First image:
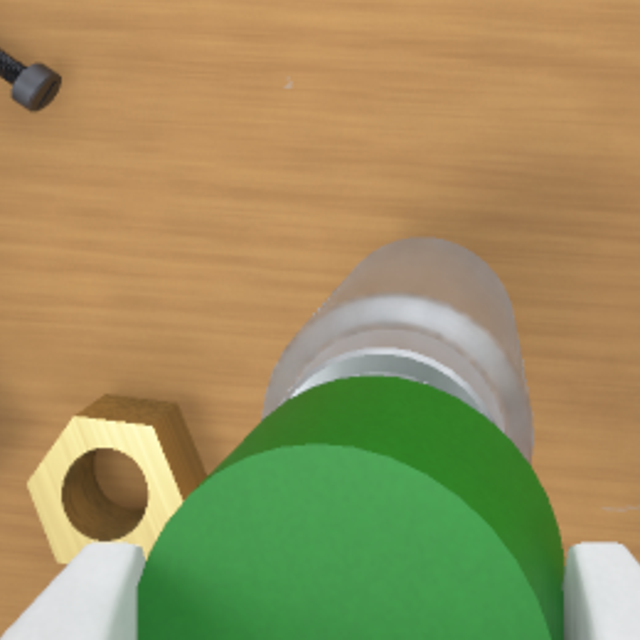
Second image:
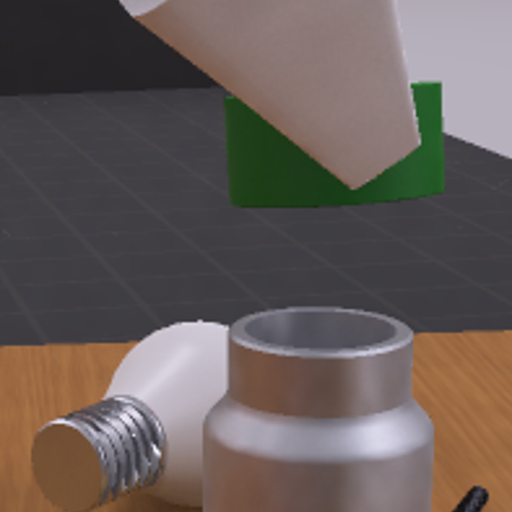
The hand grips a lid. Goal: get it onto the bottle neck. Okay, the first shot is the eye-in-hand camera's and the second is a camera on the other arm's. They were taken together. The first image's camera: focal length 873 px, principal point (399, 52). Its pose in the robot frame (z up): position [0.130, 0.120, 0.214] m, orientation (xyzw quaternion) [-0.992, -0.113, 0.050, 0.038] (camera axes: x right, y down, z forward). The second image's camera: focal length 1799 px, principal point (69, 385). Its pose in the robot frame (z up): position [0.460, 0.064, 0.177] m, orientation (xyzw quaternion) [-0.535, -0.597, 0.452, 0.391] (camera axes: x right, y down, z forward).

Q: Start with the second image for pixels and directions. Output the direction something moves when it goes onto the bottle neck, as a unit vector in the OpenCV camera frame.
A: [0.02, 0.96, 0.29]
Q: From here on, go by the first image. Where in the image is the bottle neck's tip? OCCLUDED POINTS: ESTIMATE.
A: (382, 477)
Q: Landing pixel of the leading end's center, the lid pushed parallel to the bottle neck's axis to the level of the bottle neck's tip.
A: (404, 465)
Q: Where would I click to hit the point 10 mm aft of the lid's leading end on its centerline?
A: (361, 609)
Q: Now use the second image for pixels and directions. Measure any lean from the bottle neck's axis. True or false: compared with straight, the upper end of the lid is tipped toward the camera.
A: False
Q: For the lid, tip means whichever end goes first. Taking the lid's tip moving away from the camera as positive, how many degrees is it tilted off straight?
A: -6°
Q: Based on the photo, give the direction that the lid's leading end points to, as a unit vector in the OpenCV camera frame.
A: [0.07, 0.98, 0.17]
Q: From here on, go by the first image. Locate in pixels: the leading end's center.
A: (384, 555)
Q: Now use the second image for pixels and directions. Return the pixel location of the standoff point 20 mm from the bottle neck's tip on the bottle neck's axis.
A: (322, 224)
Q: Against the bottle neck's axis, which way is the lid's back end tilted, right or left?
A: Left
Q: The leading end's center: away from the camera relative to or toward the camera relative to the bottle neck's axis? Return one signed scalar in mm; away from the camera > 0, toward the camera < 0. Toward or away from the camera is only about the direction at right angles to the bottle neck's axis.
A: -2.5
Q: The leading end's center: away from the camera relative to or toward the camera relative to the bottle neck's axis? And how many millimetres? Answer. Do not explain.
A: 2.5 mm toward
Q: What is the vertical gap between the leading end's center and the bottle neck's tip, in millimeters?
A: 25.7
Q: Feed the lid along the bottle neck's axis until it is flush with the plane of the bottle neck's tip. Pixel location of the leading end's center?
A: (332, 332)
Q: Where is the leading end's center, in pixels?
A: (336, 197)
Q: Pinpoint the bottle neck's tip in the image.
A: (320, 329)
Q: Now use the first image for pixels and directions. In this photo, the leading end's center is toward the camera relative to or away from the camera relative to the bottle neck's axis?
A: Toward
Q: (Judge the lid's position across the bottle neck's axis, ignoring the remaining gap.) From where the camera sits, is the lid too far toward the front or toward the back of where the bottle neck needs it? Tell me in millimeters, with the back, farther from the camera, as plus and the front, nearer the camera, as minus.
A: -2.4 mm
